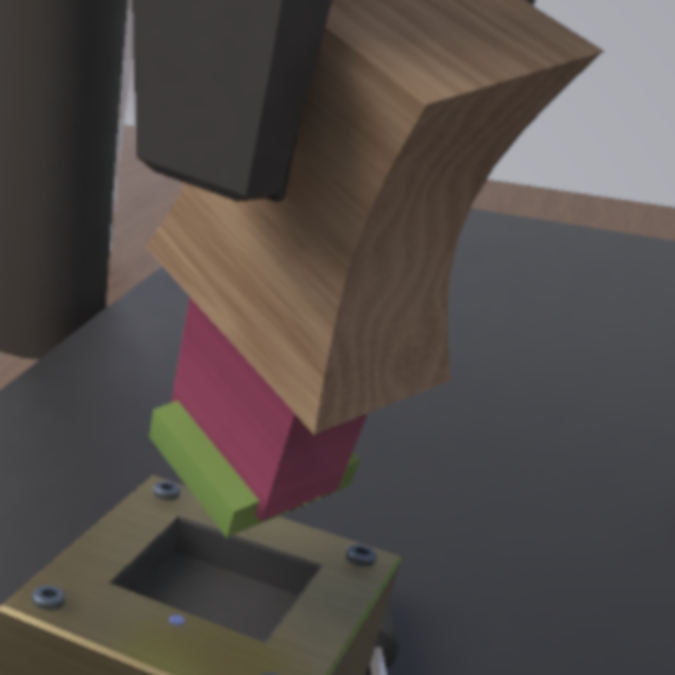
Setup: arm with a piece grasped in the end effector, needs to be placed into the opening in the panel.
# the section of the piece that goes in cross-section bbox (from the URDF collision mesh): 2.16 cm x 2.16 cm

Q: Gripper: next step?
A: Swing the piece's rear end 3° left and 21° to the far side, pivoting on its tip. Roll it 31° counterclockwise, as seen from its rear end. Move the piece 5.4 mm to the near side. Then slide it straight in.
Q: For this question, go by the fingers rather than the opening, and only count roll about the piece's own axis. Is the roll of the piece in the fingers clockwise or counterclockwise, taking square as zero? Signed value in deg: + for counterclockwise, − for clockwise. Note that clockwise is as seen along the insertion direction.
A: -4
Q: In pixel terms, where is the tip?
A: (243, 478)
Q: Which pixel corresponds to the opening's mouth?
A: (218, 573)
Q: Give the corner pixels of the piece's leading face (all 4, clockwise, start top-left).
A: (166, 459), (258, 424), (322, 498), (226, 537)
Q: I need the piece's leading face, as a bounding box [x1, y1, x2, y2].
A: [166, 424, 322, 537]
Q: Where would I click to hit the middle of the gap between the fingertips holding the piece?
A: (300, 175)
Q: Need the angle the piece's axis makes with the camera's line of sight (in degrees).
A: 43°
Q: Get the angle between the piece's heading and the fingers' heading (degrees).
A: 21°
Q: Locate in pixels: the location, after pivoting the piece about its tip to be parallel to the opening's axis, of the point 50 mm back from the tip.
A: (313, 130)
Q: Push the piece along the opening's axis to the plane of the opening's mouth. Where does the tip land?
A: (227, 557)
